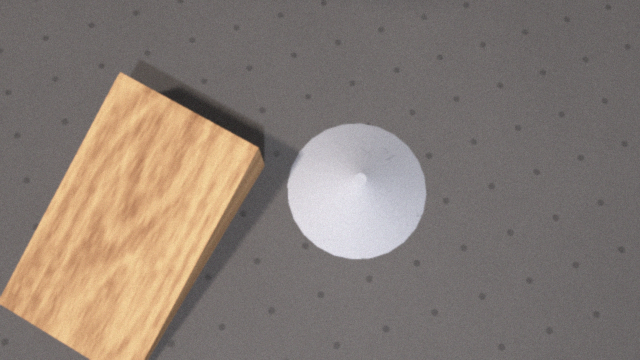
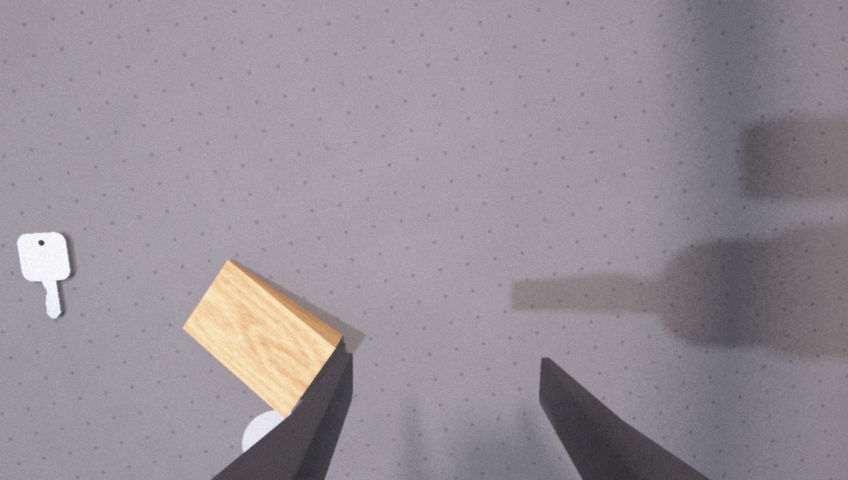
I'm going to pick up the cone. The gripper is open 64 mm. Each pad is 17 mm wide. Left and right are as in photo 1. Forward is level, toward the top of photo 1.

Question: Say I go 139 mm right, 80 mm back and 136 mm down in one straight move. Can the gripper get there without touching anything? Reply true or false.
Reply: false
